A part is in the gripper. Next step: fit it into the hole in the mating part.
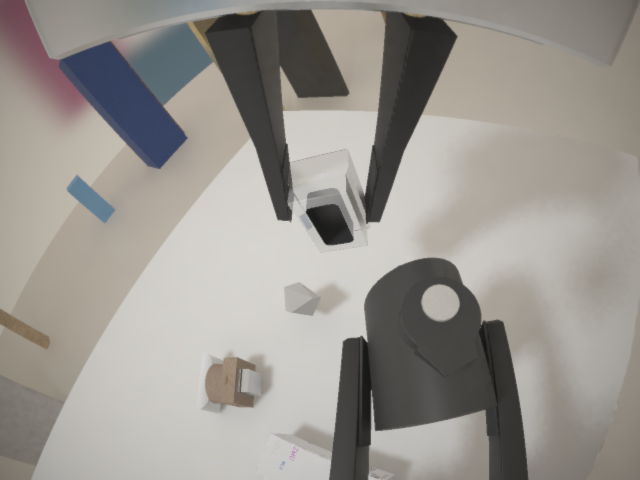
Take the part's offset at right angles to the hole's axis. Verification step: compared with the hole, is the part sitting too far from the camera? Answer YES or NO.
NO
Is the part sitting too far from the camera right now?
No
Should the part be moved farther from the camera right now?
Yes
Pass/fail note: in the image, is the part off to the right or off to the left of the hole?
Off to the right
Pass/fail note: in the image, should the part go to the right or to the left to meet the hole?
To the left
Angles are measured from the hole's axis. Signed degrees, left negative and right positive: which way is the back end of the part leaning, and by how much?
+5.9°
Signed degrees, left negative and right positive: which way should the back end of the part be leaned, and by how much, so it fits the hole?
-5.9°
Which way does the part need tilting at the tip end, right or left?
Right
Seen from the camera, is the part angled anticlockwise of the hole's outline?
No
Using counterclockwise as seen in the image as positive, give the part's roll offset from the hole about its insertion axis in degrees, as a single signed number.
-13.8
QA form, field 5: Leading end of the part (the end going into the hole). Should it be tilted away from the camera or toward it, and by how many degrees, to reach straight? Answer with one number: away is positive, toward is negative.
-1.9°
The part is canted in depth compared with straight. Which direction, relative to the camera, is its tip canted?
Away from the camera
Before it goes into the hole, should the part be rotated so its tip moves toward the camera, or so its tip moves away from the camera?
It should be rotated so its tip moves toward the camera.
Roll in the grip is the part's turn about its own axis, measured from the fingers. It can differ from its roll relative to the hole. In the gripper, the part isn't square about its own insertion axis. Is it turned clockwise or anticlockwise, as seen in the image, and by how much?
clockwise, 13.7°
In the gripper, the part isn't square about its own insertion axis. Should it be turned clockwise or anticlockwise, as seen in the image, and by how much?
anticlockwise, 13.7°
